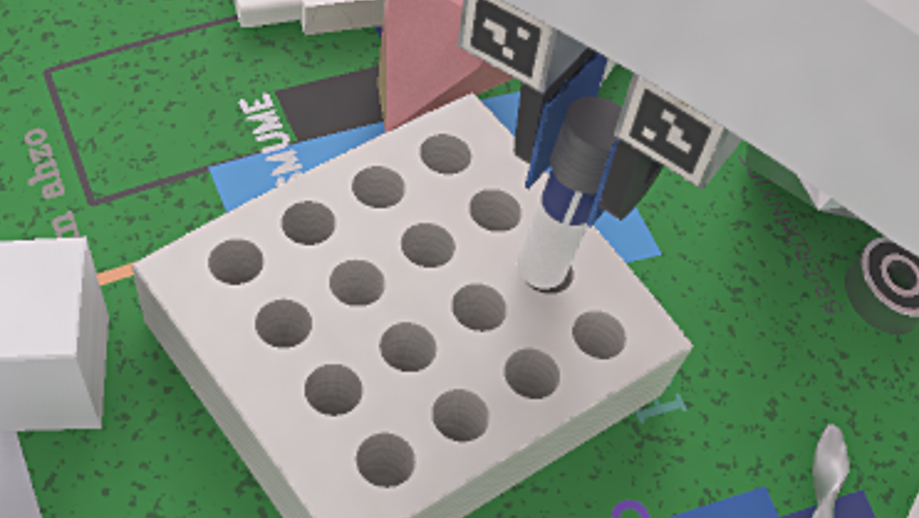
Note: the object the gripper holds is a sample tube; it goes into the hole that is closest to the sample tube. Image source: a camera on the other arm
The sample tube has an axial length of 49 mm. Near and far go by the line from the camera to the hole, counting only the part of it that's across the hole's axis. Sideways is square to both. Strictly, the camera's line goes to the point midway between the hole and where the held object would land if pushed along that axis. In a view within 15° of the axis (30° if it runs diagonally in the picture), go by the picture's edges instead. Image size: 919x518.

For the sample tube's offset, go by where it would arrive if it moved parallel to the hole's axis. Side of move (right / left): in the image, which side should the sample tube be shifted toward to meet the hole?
Right

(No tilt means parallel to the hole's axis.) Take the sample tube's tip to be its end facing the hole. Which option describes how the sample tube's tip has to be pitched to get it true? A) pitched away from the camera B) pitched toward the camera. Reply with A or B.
A

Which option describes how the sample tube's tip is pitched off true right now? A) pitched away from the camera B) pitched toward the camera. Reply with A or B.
B
